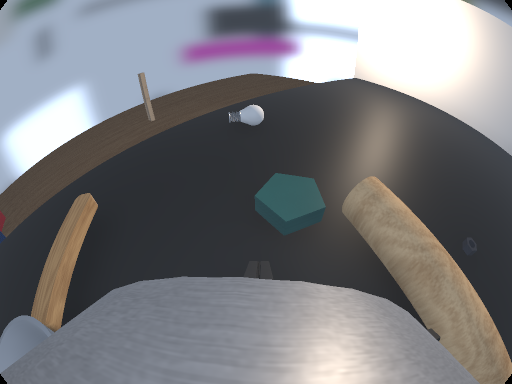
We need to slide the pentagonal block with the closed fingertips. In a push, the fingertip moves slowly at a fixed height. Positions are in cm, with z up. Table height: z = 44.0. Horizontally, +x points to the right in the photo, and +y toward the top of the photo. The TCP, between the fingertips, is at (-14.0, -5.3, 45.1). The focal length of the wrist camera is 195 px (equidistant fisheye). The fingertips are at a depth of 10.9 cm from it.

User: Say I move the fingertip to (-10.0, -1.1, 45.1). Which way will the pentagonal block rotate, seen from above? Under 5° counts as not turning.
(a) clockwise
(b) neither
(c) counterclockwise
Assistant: c
